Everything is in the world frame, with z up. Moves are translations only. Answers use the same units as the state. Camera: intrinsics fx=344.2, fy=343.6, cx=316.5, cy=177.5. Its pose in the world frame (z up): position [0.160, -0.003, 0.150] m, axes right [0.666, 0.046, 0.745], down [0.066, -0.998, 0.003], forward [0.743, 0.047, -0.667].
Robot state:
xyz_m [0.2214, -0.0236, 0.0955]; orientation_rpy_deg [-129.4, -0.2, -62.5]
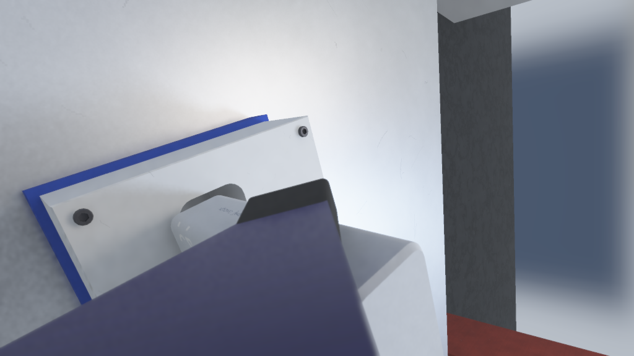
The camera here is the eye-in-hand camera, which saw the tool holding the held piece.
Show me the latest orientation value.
[-129.4, -0.2, -62.5]
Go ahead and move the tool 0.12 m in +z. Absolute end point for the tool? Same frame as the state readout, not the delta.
[0.2214, -0.0236, 0.2155]
